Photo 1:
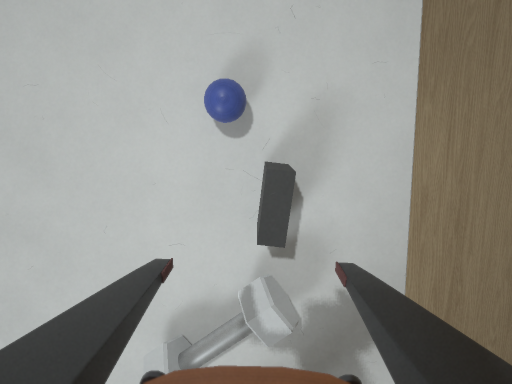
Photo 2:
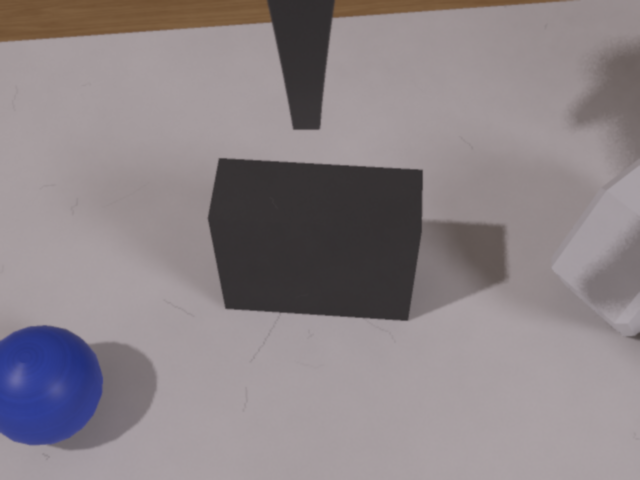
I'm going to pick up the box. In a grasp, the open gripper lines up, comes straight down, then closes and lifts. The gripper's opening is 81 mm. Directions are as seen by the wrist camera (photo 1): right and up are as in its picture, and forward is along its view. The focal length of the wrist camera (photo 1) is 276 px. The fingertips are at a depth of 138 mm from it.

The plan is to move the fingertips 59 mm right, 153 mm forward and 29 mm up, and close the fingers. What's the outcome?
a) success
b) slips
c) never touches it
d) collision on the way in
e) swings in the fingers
d

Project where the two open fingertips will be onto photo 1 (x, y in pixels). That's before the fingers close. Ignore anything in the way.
[272, 197] and [349, 199]

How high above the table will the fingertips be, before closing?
11 mm

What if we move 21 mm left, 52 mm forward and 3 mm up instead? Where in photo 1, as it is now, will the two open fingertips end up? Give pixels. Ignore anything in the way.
[166, 238] and [283, 241]

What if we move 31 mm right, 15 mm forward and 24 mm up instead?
[237, 213] and [383, 216]

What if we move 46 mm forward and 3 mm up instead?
[194, 240] and [315, 242]

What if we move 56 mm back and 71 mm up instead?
[116, 71] and [390, 77]

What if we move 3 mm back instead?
[171, 264] and [336, 267]

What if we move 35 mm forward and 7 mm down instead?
[189, 260] and [319, 262]

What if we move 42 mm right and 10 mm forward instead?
[256, 258] and [407, 261]

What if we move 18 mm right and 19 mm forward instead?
[215, 254] and [357, 257]
